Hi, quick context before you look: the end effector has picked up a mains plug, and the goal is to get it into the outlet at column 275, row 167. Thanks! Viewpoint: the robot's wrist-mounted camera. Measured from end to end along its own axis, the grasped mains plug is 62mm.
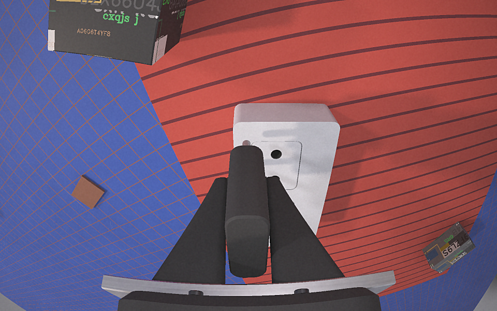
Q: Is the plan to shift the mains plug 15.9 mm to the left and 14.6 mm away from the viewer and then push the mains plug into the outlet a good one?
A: Not yet. That move goes the wrong way. Shift the mains plug 15.9 mm to the right and 14.6 mm away from the viewer. Then slide it straight in.
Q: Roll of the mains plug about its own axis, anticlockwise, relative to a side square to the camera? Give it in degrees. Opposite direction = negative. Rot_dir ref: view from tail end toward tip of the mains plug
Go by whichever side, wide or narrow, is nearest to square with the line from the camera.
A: +0.2
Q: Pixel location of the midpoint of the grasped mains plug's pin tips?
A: (246, 157)
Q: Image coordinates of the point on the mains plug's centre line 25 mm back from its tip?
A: (247, 188)
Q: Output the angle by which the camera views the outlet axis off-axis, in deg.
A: 37.7
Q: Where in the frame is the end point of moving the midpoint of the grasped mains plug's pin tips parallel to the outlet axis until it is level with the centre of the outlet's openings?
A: (246, 149)
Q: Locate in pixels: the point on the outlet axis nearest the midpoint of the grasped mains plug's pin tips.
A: (276, 176)
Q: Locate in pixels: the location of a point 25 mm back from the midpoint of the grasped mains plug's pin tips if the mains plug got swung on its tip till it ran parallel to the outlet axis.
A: (247, 188)
